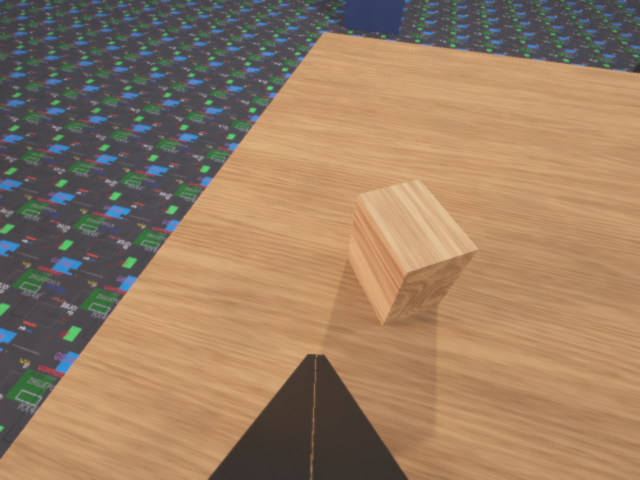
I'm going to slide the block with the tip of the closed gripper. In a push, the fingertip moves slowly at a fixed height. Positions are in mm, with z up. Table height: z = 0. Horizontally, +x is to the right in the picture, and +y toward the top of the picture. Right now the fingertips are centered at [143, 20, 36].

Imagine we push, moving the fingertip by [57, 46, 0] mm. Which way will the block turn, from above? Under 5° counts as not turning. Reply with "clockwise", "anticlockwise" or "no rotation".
anticlockwise
